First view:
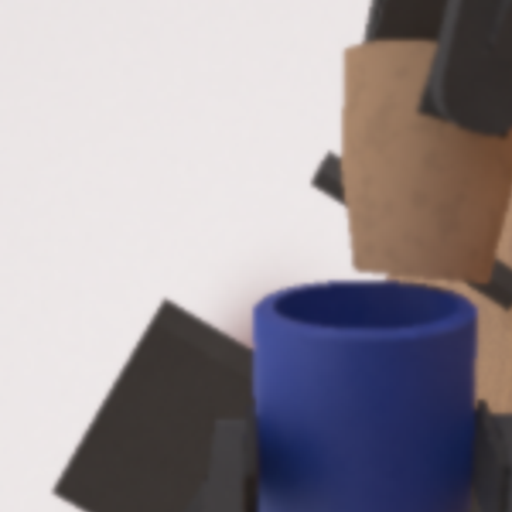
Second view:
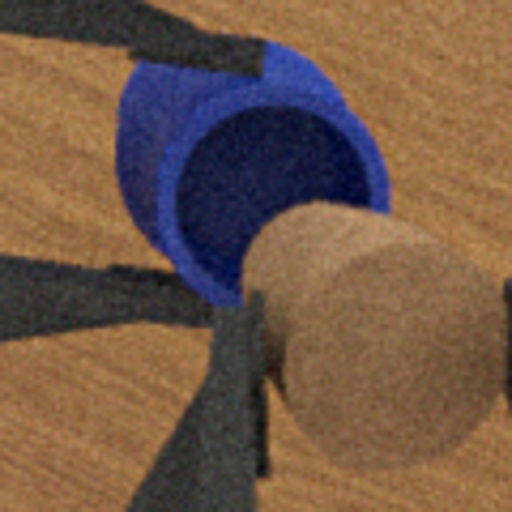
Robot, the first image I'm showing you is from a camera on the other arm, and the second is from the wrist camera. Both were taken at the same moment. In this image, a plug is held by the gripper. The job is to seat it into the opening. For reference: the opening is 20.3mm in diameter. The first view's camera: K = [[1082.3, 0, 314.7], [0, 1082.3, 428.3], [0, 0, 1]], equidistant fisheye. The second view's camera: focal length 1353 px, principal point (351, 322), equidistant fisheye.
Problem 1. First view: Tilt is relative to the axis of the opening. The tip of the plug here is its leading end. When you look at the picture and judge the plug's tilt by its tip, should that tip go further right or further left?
The tip should go further right.
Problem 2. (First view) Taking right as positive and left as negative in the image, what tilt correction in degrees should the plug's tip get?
4°
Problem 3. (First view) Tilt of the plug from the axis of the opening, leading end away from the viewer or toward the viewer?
Toward
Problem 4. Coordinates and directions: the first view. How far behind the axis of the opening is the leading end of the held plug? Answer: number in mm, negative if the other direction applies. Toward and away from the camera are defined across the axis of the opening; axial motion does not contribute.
5.8
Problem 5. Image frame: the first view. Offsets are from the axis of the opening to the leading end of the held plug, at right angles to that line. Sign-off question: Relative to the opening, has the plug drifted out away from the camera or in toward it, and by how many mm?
Out away from the camera, 5.8 mm
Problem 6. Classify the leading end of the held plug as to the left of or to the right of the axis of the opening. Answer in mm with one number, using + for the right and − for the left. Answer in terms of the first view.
6.1
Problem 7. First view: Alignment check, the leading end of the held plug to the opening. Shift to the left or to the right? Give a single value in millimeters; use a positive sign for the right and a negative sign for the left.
-6.1
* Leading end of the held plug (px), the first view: (420, 276)
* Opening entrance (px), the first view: (365, 304)
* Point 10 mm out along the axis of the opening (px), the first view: (365, 213)
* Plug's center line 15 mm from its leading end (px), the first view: (430, 144)
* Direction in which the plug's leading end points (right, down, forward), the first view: [-0.07, 0.98, 0.18]
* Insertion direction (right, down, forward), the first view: [0.01, 0.93, 0.36]
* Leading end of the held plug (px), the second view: (314, 276)
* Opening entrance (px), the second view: (273, 203)
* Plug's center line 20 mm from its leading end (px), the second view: (382, 341)
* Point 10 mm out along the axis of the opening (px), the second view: (285, 217)
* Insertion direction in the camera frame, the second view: [-0.17, -0.22, 0.96]
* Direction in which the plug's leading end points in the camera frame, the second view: [-0.33, -0.32, 0.89]
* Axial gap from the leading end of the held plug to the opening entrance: 1.9 mm
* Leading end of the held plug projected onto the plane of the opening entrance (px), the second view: (312, 272)
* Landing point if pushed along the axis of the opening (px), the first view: (420, 292)
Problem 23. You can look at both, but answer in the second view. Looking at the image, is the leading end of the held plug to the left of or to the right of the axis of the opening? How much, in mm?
Right, 3.9 mm
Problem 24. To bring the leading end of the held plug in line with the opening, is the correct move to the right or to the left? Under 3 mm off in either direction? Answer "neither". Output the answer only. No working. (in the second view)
Left
